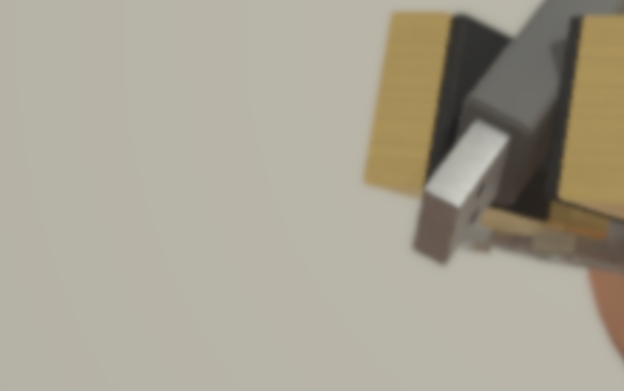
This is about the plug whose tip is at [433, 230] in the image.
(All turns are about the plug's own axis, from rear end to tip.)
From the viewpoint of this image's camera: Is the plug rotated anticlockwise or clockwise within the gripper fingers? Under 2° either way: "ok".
Clockwise
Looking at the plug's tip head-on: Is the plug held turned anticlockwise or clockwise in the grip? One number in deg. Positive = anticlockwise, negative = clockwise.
-30
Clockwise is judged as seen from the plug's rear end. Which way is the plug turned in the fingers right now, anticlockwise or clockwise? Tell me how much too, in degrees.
Anticlockwise, 30°
